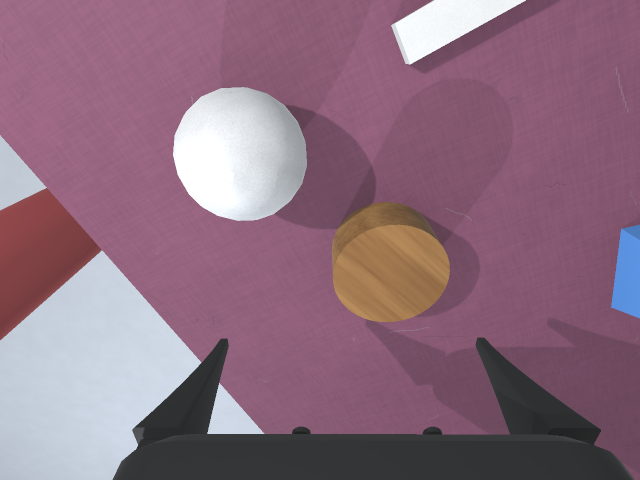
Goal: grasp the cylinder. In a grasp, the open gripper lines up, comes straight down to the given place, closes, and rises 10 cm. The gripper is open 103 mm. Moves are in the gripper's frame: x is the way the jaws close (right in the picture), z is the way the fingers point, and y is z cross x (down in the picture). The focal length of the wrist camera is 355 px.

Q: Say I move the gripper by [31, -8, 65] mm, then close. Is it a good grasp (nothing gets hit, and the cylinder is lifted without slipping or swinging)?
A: Yes.
